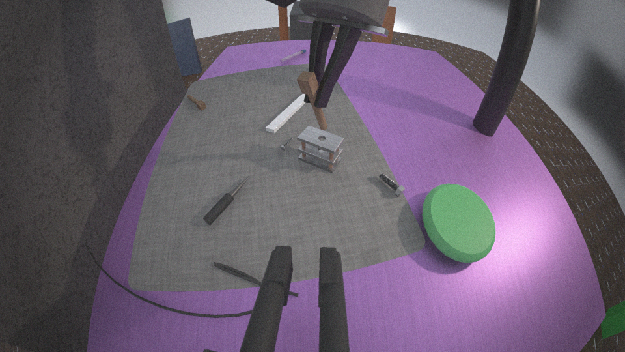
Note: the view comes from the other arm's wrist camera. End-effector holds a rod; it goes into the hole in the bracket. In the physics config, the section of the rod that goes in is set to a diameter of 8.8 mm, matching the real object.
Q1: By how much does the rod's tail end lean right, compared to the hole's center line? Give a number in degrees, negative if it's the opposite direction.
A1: -14
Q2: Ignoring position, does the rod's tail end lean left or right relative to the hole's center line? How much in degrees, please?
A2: left, 14°
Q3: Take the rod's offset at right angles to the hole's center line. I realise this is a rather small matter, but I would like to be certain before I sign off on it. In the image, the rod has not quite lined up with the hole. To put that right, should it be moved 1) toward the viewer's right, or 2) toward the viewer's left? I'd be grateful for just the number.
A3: 2
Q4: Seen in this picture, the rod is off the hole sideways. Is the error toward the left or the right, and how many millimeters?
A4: Toward the right, 1.8 mm
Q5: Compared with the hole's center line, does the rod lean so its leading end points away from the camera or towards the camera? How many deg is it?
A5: away, 15°
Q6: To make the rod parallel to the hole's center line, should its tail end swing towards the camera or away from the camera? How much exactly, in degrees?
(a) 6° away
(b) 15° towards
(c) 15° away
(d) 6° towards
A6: c
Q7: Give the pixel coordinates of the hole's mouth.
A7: (321, 138)
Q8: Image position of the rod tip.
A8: (323, 127)
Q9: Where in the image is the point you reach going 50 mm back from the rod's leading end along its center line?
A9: (313, 97)
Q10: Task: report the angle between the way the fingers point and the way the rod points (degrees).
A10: 45°
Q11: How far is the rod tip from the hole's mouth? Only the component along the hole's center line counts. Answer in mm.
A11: 14.8 mm
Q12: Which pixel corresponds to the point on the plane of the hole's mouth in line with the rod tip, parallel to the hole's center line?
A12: (323, 137)
